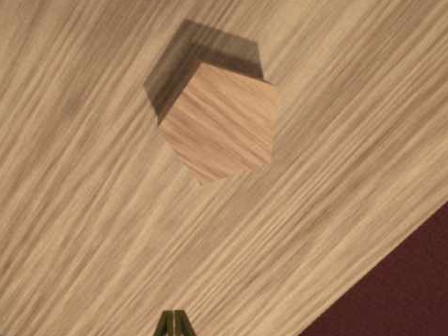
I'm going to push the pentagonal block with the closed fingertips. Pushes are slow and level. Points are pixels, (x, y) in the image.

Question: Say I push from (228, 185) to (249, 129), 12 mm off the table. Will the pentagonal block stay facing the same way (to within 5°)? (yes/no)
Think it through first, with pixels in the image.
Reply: In the image, it goes mostly up.
The center of mass is at (218, 121).
The push's line passes right of the center of mass.
Pushing up, right of the center of mass, turns it counterclockwise.
Answer: no
